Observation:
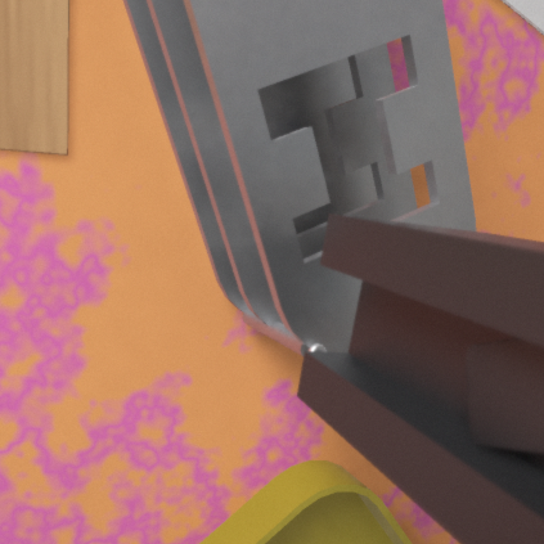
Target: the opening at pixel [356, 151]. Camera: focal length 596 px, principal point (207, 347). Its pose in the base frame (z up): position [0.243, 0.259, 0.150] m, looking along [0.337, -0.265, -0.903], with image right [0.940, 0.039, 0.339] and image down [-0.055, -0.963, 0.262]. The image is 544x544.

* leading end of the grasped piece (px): (393, 314)
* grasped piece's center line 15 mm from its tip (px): (436, 333)
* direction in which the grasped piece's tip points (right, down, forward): [-0.27, -0.29, 0.92]
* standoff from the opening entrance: 19.3 mm
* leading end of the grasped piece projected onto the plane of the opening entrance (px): (343, 297)
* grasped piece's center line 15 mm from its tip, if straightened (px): (442, 331)
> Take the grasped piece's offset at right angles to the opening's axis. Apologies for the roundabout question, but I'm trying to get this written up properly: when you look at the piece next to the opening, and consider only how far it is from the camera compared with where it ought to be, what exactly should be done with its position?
Move it closer to the camera
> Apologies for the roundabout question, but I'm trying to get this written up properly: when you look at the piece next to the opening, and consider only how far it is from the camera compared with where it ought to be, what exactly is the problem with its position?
It's too far from the camera
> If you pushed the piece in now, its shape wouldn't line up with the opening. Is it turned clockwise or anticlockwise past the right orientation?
It's turned clockwise past it.
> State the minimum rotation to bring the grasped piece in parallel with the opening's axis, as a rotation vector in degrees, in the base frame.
[-1, 4, 0]
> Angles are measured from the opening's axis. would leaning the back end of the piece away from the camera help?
yes
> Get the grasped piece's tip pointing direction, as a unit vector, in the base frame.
[0.08, 0.02, -1.00]
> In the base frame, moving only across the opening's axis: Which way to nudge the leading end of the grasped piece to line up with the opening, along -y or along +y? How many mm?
33.7 mm +y
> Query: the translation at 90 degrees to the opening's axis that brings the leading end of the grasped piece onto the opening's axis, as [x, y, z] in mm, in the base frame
[-0.7, 33.7, 0.0]
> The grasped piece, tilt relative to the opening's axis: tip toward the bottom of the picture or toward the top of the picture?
up
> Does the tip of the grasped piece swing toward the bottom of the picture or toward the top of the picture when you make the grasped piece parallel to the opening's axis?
down
